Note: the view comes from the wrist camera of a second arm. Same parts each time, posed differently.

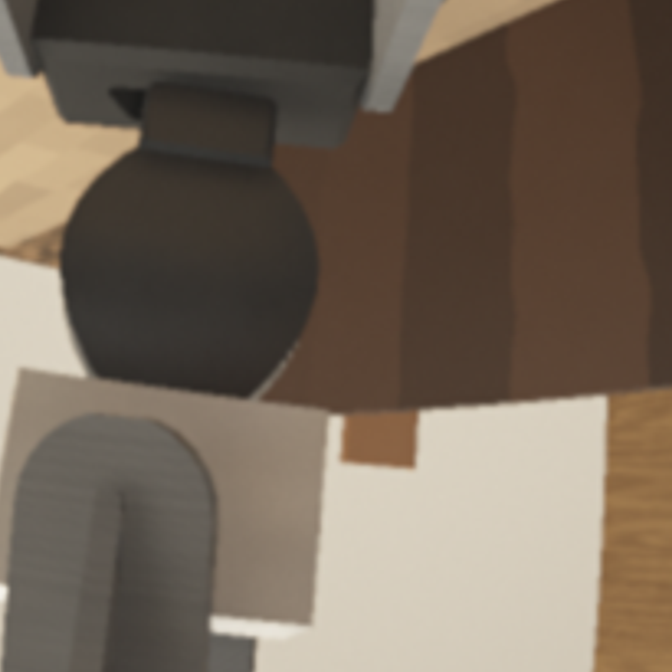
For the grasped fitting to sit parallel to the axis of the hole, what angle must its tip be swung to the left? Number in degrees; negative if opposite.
2
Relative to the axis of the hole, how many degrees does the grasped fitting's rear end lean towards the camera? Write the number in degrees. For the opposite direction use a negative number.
12
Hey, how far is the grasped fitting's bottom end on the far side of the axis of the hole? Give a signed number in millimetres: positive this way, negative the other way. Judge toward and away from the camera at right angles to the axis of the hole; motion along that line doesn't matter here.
-7
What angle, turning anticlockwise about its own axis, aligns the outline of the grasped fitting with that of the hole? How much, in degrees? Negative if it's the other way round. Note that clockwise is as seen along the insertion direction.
4
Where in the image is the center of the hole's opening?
(178, 109)
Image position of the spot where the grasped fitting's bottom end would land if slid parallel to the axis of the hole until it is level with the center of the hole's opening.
(212, 95)
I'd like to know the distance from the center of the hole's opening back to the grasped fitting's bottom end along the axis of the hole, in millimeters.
2

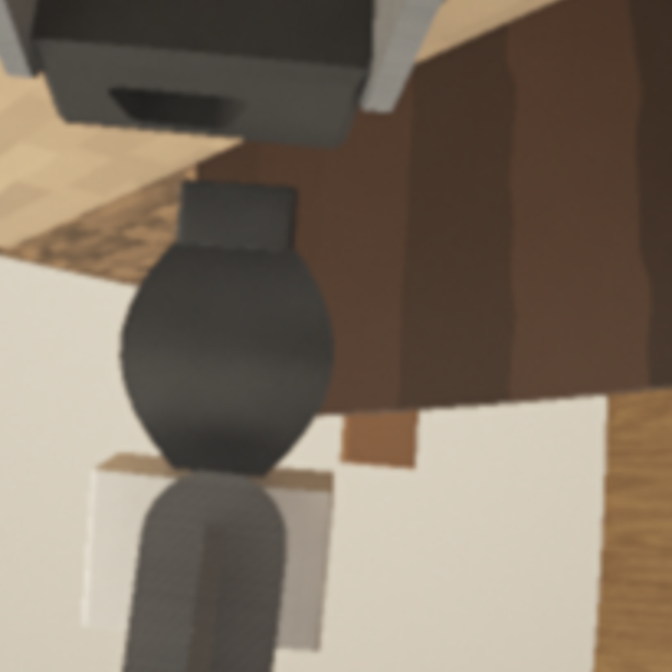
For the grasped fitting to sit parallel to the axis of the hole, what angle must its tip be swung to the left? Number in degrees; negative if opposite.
-1
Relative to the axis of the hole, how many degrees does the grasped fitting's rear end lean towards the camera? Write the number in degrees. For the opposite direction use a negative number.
-11
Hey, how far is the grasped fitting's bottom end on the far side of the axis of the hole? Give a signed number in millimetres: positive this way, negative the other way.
11
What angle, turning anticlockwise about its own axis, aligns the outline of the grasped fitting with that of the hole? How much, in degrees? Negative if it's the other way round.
-6
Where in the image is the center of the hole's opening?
(178, 109)
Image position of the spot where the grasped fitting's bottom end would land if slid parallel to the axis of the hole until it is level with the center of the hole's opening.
(245, 142)
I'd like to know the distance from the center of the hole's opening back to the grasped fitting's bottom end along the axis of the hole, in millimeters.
8

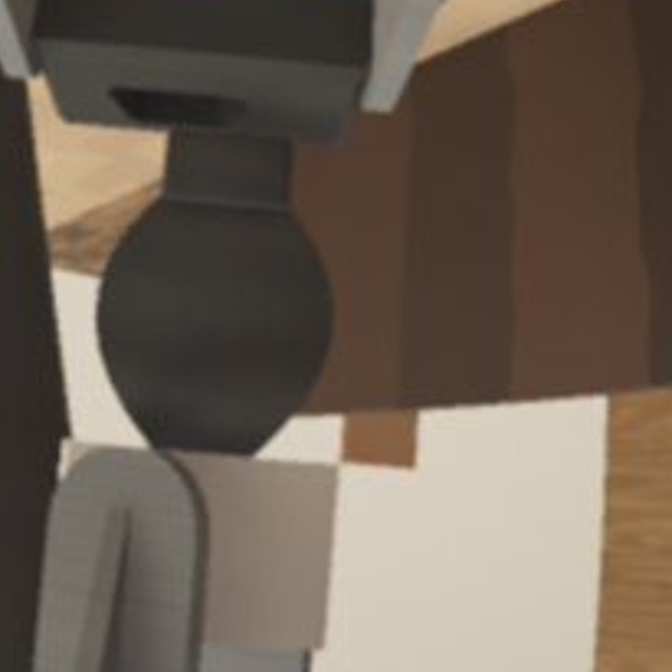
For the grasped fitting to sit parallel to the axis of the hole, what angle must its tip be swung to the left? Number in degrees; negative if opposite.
0
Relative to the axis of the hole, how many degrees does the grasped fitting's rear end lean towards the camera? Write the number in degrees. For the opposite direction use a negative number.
-2
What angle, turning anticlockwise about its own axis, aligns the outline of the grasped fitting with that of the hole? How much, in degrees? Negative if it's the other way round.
1
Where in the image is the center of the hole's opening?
(178, 109)
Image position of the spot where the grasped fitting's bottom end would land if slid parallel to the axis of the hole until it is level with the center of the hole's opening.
(232, 114)
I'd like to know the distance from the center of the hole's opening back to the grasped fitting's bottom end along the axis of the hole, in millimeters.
5

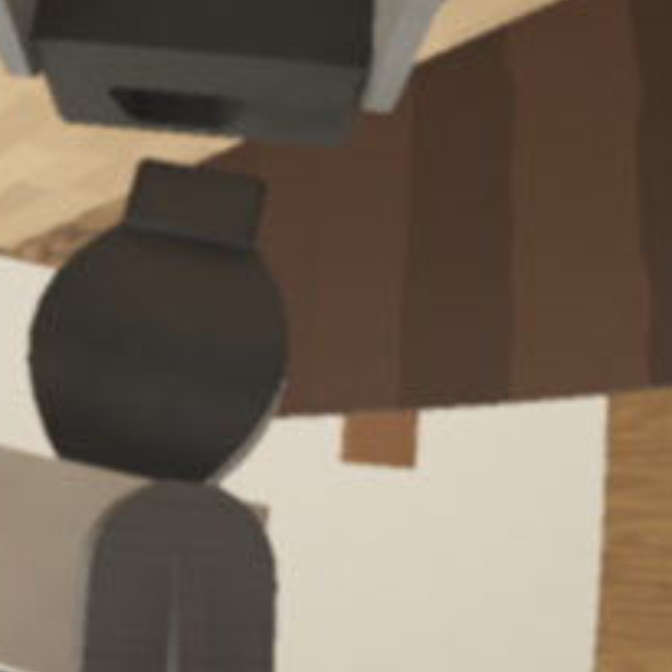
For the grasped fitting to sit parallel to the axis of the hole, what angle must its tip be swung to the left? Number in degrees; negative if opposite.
8
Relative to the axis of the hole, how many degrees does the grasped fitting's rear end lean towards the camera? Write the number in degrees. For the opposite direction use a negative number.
13
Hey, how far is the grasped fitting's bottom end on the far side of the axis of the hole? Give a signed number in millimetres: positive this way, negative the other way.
-5
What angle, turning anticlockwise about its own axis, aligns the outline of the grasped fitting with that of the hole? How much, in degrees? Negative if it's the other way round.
-3
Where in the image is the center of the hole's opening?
(178, 109)
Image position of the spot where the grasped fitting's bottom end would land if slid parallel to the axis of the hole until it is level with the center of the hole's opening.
(212, 102)
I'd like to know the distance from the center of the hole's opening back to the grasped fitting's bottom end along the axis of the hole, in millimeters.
14

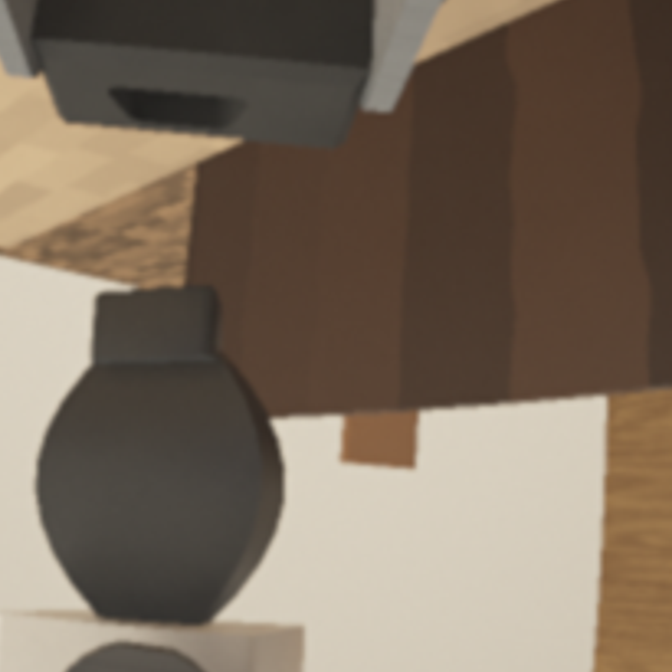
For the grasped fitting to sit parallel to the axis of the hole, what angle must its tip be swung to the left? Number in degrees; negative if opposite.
-3
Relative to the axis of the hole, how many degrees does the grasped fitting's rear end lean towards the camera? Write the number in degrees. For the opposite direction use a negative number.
3
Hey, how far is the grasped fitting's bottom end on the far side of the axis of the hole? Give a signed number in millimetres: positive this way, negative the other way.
-1
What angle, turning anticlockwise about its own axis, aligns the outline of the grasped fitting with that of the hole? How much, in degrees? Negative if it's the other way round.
-22
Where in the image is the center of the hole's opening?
(178, 109)
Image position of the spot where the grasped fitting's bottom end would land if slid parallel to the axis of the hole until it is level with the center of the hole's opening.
(188, 108)
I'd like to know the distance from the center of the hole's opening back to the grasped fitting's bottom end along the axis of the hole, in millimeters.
30

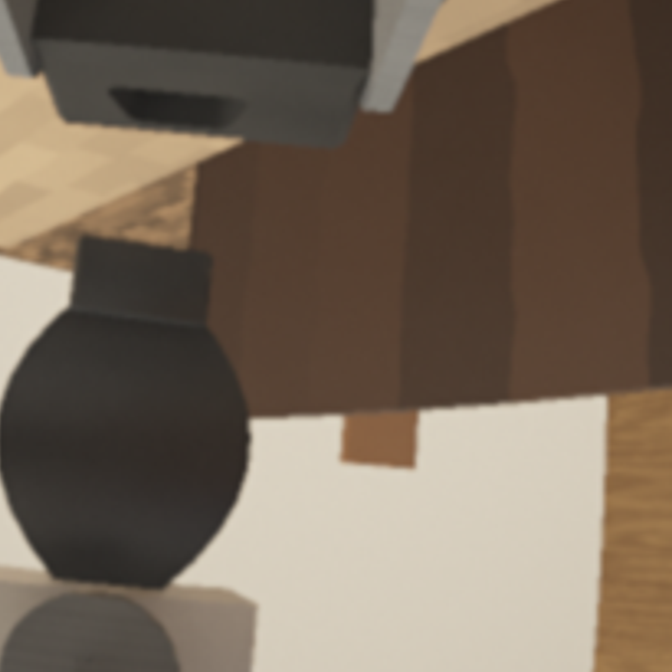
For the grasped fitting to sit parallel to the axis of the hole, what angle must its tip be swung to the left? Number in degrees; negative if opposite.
0
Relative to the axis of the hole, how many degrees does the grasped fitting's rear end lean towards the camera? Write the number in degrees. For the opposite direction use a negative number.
0
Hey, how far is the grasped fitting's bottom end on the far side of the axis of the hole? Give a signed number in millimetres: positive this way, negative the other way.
-6
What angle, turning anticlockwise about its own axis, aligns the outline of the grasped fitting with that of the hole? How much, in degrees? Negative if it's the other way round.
10
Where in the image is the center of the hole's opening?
(178, 109)
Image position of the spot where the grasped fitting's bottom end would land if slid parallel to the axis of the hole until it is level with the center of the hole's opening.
(162, 91)
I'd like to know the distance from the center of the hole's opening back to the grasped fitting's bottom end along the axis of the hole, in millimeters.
25

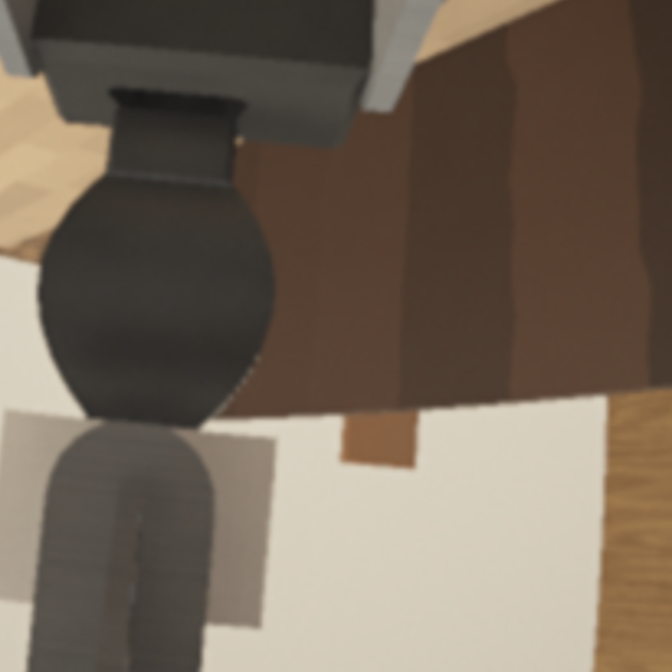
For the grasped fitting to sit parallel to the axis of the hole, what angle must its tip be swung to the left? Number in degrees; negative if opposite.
0
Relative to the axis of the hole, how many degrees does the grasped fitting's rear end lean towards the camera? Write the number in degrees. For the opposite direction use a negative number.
0
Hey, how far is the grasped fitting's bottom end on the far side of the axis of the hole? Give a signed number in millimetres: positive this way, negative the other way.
0
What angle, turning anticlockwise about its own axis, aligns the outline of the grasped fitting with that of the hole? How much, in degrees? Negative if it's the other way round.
0
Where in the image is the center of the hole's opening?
(178, 109)
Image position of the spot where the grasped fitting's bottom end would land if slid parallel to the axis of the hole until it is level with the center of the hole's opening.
(178, 109)
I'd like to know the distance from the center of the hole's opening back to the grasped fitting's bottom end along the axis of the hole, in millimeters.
3
